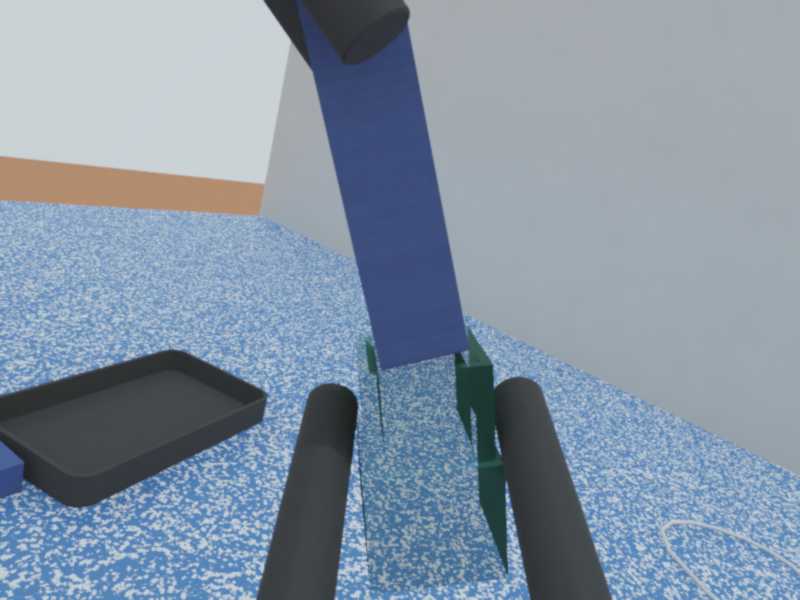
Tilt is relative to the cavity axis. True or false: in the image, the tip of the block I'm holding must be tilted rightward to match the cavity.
False
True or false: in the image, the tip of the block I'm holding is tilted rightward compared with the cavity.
True
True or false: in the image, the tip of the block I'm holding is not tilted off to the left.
True
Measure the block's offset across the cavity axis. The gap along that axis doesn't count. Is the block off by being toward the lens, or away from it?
Toward the lens, 4 mm.
